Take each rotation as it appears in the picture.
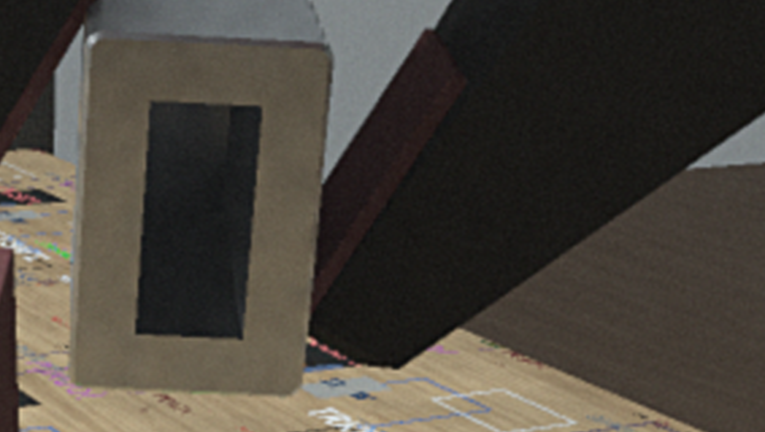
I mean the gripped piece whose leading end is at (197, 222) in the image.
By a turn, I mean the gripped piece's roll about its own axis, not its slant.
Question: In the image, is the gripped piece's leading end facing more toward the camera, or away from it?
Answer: toward
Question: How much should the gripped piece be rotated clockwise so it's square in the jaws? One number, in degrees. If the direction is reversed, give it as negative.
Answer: 27
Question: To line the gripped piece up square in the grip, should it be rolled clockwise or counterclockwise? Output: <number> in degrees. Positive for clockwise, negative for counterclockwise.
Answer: 27
